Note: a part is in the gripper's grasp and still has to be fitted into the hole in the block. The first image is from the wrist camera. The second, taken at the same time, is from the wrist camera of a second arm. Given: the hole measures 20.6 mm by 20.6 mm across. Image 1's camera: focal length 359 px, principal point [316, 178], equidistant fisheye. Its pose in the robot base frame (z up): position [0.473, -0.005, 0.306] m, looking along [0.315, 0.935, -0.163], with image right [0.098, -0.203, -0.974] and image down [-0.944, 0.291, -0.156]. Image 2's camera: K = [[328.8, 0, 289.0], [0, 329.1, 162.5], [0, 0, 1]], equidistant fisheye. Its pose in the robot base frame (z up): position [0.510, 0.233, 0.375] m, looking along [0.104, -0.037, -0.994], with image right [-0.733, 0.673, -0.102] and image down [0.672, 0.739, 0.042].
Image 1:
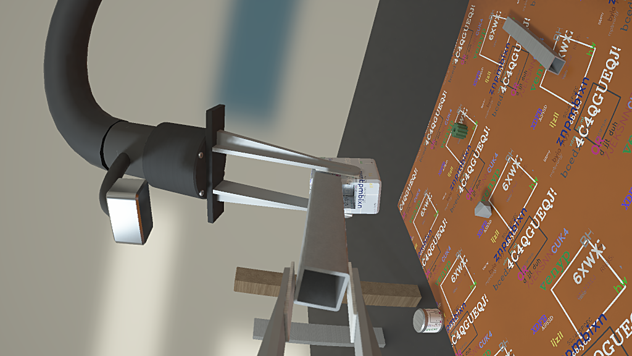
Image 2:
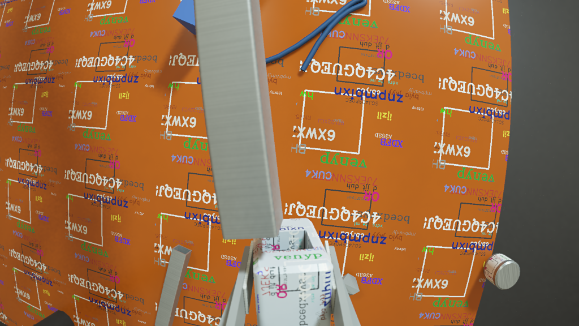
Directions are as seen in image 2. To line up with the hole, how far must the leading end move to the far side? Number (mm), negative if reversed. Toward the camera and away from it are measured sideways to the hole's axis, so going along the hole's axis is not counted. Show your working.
Image 2: leading end at [254, 228], hole at [286, 240]
Image 1: leading end at [325, 187], hole at [342, 196]
Let g be the gap along the axis, d the offset away from image 2's camera, and s the offset to the right in image 2
s ≈ -12.4 mm
In image 2 it looks 4.8 mm out along the axis: 0.92 g + 0.4 d + 0.02 s = 4.8
In image 1 it looks -12.3 mm across the axis (right is positive): 0.99 d - 0.12 s = -12.3
Solving: g = 11.5 mm, d = -13.9 mm
Answer: 13.9
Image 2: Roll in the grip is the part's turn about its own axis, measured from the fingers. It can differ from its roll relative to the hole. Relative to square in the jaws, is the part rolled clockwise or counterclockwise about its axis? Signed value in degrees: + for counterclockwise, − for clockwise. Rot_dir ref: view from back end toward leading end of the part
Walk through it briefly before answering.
Across its leading end, its midline runs from [229, 229] to [280, 226]
Square in the fingers, that would run from [228, 231] to [280, 224]
So it's rolled about 12° clockwise
Answer: -12
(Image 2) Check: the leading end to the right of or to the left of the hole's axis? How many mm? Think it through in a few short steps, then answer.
Leading end at [254, 228], hole at [286, 240]
Gap along the axis ≈ 11.5 mm
Pushed straight in, it lands at [256, 255]
Its miss has a component of 30.5 px left
Scale that way ≈ 2.45 px/mm
Offset = 30.5 / 2.45 = 12.4 mm
Answer: 12.4 mm left
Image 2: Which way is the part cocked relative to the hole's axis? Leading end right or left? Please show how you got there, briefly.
Leading end at [254, 228]
50 mm back along its center line: [237, 93]
If it were straight, that would be at [249, 92]
The difference has a component of 12.5 px left
At about 2.83 px/mm, that's 12.5 / 2.83 = 4.4 mm
Its back end leans asin(4.4 / 50) = 5° that way, so its leading end points right
Answer: right
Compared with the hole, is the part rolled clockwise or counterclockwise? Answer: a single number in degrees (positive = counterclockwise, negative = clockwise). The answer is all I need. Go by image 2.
-11
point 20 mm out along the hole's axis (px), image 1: [343, 209]
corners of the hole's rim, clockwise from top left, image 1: [329, 184], [357, 184], [355, 208], [329, 208]
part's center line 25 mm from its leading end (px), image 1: [324, 200]
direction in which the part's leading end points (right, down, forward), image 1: [0.04, -0.31, 0.95]
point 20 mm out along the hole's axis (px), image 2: [285, 195]
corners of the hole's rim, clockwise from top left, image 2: [261, 232], [306, 230], [313, 248], [262, 251]
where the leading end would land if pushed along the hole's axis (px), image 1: [325, 180]
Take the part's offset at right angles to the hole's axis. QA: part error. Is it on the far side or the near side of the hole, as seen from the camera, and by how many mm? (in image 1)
Near side, 13.4 mm
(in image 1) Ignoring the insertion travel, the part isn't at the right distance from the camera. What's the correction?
Move it farther from the camera.
